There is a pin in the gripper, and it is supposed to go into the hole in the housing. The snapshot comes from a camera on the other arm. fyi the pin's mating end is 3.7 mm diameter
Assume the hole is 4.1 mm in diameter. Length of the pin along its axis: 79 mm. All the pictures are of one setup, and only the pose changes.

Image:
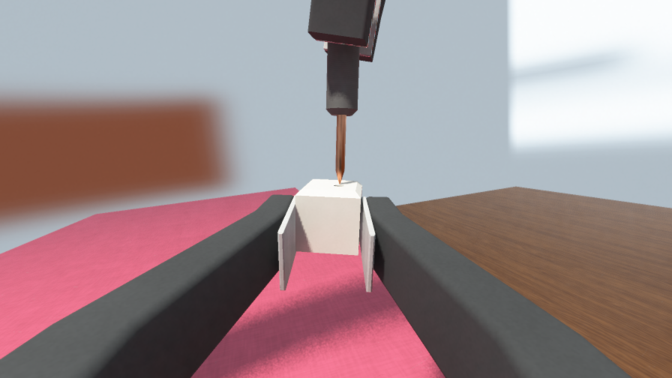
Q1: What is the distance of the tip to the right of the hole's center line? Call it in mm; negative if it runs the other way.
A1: +0.3
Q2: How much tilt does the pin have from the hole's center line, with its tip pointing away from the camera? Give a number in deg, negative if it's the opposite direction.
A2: -3.7
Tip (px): (339, 184)
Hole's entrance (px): (339, 185)

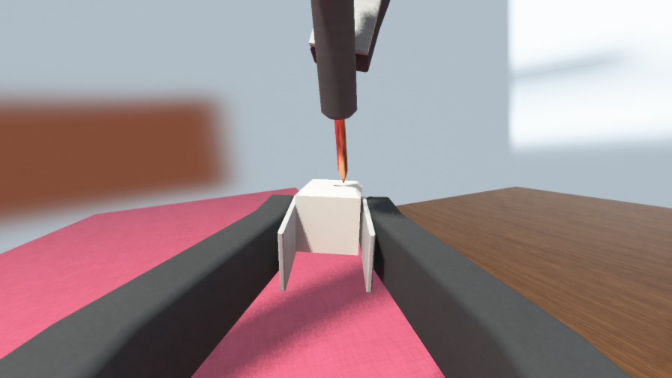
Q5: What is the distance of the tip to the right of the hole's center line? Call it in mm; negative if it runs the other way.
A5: +1.8
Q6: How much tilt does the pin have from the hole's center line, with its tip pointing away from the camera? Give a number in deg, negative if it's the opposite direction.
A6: +22.0
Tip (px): (343, 182)
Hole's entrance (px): (339, 185)

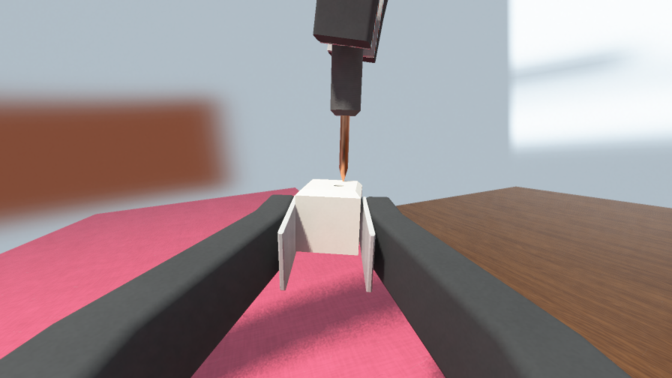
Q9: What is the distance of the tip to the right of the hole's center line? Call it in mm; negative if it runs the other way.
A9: +1.6
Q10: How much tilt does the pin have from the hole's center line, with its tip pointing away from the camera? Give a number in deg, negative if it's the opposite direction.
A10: 0.0
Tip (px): (343, 181)
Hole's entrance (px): (339, 185)

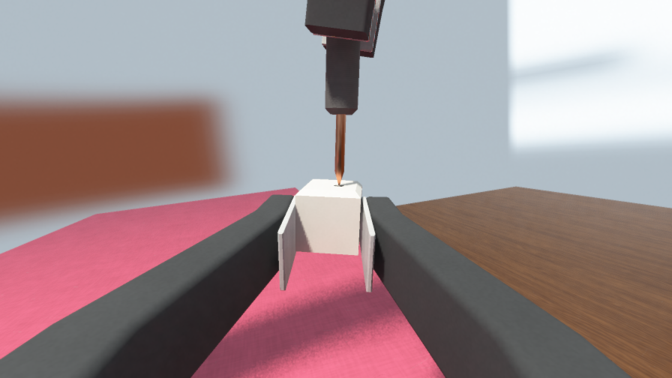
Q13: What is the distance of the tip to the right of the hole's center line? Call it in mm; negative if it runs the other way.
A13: 0.0
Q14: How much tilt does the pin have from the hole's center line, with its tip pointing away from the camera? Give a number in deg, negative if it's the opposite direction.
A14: 0.0
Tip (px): (339, 185)
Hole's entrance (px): (339, 185)
